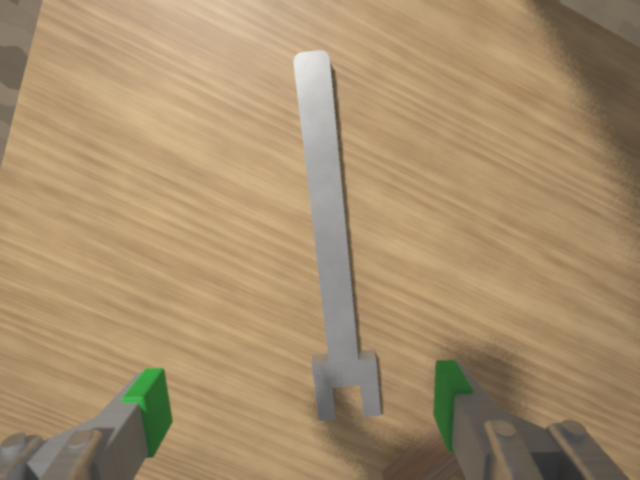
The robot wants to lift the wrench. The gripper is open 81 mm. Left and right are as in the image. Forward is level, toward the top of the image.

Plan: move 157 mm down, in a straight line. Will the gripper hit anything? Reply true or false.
false

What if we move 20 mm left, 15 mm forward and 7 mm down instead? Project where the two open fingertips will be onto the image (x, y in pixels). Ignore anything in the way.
(110, 340) and (366, 332)

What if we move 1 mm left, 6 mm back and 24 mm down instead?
(193, 367) and (410, 361)

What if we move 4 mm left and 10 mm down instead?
(170, 375) and (413, 369)
